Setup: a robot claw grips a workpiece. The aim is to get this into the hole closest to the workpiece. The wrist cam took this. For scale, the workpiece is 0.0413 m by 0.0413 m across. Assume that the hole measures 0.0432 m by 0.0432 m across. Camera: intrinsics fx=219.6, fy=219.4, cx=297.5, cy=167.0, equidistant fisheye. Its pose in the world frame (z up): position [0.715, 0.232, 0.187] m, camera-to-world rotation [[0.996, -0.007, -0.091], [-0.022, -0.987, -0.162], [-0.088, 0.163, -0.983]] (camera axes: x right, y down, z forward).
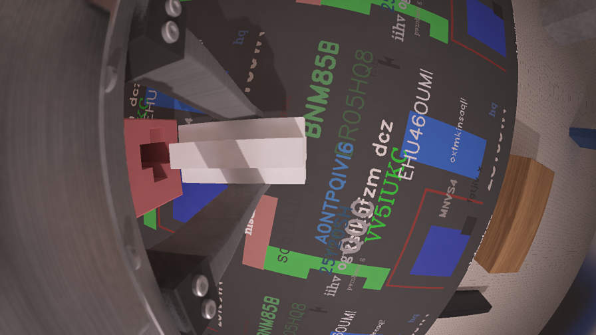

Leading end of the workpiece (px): [186, 153]
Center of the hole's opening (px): [158, 154]
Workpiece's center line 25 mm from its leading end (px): [214, 151]
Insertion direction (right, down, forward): [-1.00, 0.01, 0.09]
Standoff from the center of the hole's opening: 29 mm
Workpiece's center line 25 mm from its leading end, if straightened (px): [214, 151]

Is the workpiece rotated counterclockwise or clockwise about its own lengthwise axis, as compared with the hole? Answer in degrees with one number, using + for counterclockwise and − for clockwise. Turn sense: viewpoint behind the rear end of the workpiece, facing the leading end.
0.0

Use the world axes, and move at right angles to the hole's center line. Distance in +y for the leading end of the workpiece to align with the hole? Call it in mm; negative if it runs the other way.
0

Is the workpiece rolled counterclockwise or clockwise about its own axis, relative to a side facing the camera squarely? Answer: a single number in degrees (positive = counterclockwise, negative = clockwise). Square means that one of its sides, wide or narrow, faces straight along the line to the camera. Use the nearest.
+4.7

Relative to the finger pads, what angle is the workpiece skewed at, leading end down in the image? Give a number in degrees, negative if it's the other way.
-4.7

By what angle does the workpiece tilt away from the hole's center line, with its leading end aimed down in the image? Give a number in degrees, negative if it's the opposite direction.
0.0

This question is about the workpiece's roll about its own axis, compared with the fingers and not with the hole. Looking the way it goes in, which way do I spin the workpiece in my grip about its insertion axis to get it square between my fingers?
Clockwise

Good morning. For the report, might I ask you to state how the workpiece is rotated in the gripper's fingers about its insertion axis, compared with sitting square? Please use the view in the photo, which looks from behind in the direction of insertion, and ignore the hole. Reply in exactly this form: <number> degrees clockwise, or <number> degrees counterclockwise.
3.2 degrees counterclockwise

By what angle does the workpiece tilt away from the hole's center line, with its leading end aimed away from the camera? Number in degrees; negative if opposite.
0.0

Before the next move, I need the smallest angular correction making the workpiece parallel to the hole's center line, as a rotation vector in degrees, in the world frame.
[0, 0, 0]

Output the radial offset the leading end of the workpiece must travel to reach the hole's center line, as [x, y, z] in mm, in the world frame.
[0.0, 0.2, -0.4]

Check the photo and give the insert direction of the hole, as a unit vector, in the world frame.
[-1.00, 0.00, 0.00]
